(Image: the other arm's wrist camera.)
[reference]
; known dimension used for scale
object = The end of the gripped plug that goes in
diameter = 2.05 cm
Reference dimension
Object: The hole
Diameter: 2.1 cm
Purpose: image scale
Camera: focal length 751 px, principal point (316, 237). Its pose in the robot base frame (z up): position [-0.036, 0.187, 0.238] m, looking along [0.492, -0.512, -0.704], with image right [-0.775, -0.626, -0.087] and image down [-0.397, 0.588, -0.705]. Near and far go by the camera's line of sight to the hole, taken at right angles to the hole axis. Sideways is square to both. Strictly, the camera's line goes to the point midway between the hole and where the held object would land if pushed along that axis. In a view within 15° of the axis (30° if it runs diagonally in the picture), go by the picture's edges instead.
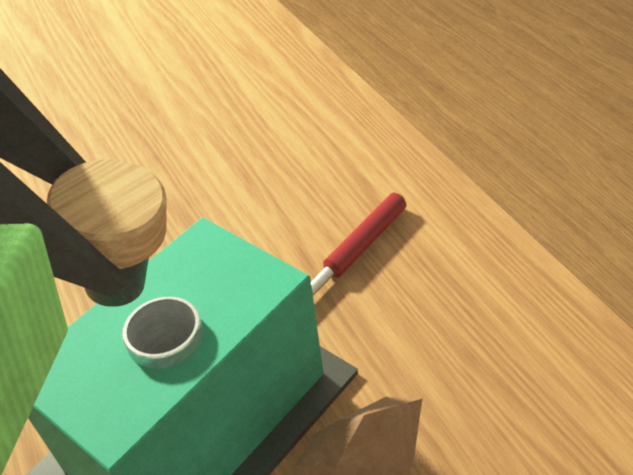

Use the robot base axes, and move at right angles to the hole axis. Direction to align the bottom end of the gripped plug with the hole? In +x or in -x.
-x
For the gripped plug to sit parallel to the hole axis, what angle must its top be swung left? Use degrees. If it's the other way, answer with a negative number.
11.0
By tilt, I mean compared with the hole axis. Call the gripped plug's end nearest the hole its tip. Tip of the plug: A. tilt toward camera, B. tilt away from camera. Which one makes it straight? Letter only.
A
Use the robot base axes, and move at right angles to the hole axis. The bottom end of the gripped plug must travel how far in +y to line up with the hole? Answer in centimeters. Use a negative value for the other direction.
-0.6
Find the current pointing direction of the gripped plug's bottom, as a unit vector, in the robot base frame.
[0.19, 0.12, -0.97]
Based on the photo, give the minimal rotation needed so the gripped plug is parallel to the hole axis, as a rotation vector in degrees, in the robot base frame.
[-7, 11, 0]
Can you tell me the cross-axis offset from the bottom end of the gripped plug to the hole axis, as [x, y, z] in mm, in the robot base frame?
[-5.5, -5.9, 0.0]
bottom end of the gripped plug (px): (114, 283)
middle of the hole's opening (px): (161, 325)
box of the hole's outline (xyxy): [126, 299, 195, 354]
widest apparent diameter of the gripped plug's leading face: 61 px
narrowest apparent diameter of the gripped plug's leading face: 45 px
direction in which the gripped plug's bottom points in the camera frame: [-0.14, 0.68, 0.72]
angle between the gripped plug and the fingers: 41.2 deg
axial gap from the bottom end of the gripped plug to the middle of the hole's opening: 2.1 cm
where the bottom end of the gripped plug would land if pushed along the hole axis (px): (134, 330)
